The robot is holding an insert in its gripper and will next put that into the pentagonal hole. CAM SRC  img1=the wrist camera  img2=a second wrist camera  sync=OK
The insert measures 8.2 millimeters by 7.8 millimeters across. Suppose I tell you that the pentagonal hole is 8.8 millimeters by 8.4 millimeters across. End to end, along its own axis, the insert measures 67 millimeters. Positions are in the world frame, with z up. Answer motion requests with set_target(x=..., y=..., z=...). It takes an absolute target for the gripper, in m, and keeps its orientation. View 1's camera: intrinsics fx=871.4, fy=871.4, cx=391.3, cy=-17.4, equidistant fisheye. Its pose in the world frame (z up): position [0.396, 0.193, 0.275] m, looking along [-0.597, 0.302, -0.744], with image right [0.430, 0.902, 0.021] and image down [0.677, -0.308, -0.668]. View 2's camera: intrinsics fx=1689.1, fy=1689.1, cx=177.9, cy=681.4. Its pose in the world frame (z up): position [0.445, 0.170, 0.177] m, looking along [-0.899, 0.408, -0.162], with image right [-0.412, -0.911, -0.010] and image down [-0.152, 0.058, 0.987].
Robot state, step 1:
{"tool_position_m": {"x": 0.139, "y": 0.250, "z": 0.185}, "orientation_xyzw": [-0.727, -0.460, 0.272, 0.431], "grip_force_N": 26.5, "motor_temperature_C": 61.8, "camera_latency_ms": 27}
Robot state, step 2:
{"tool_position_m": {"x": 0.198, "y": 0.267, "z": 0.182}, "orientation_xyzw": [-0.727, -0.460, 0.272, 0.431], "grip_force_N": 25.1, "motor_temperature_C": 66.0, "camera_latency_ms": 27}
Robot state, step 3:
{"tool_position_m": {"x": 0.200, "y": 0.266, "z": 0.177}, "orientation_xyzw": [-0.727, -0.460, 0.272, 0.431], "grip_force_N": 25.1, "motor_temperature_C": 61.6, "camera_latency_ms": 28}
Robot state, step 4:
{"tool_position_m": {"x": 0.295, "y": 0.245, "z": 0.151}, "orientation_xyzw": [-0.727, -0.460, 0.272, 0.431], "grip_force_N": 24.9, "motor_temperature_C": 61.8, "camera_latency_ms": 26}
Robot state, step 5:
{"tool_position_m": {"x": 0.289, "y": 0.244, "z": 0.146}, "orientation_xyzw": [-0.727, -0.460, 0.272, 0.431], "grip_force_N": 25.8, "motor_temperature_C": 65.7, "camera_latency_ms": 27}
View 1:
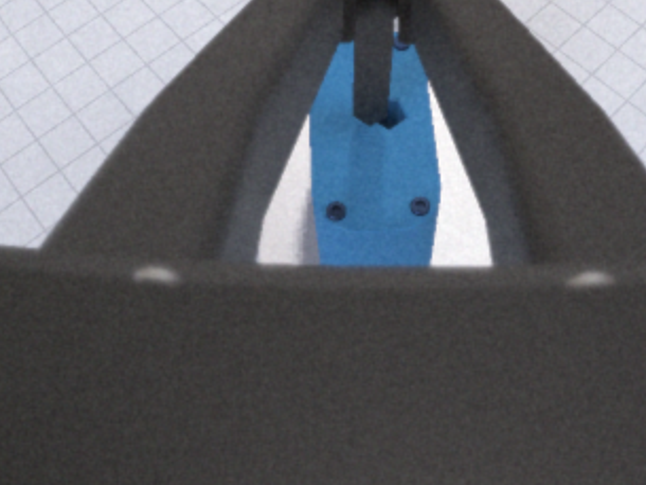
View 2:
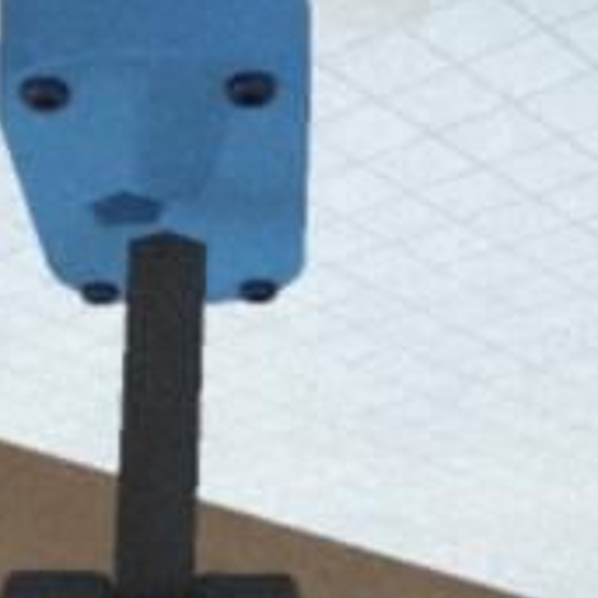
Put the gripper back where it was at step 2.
set_target(x=0.198, y=0.267, z=0.182)
